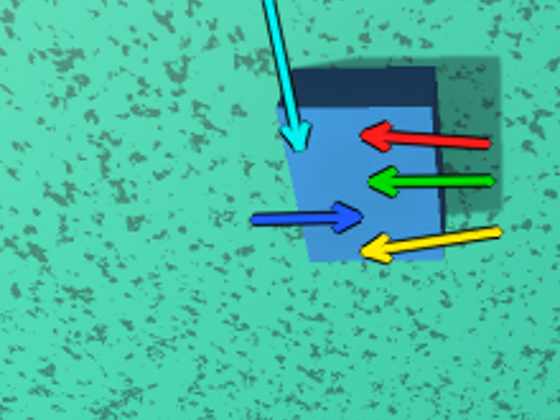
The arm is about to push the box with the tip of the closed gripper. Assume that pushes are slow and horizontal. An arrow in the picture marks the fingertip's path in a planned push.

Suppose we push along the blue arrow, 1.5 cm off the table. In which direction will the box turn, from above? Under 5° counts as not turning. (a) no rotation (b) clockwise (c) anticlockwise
c
